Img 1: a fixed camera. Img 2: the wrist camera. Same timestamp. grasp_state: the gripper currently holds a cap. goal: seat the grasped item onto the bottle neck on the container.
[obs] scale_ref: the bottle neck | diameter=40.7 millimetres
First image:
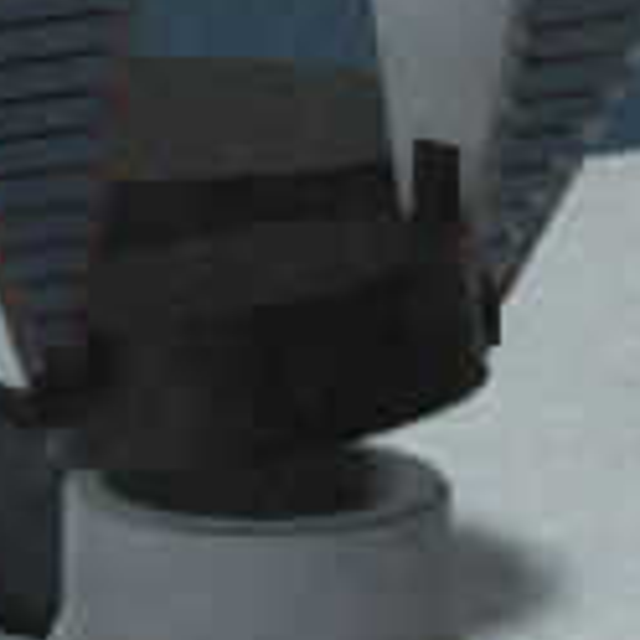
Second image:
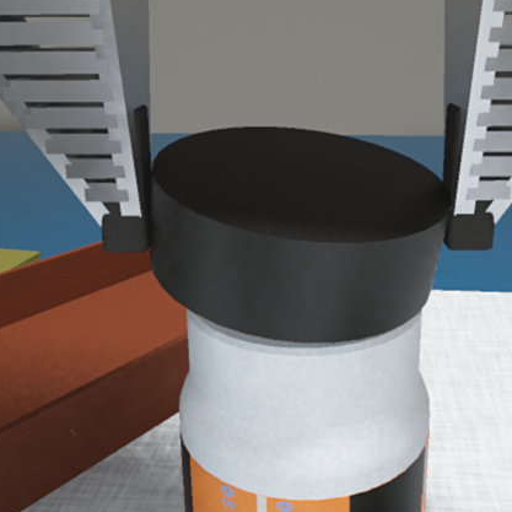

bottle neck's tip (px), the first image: (257, 478)
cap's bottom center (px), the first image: (268, 412)
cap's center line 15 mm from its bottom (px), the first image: (243, 275)
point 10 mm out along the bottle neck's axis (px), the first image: (257, 386)
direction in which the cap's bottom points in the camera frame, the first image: [0.19, 0.96, 0.18]
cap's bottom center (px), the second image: (292, 258)
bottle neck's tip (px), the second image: (304, 293)
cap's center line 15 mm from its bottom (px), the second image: (302, 177)
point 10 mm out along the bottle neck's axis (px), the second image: (303, 238)
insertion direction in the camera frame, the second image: [0.01, 0.96, 0.27]
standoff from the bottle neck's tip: 6.7 mm
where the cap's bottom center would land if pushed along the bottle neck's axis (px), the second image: (292, 294)
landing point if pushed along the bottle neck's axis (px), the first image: (268, 473)
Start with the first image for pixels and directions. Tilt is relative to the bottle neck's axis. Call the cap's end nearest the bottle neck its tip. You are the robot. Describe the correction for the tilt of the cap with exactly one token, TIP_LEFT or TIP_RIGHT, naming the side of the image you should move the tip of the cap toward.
TIP_LEFT
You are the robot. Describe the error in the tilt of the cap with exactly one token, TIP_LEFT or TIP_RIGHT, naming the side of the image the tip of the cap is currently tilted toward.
TIP_RIGHT
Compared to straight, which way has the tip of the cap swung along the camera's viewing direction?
Toward the camera
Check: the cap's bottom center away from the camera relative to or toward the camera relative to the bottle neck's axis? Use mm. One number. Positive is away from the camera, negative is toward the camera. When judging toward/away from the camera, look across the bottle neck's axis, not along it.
1.8
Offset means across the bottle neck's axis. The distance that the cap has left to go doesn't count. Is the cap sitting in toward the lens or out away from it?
out
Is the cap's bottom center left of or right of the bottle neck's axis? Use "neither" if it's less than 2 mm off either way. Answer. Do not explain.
neither
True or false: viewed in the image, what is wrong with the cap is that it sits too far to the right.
True
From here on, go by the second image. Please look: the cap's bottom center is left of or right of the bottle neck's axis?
left
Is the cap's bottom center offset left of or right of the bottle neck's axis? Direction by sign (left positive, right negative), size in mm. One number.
2.0
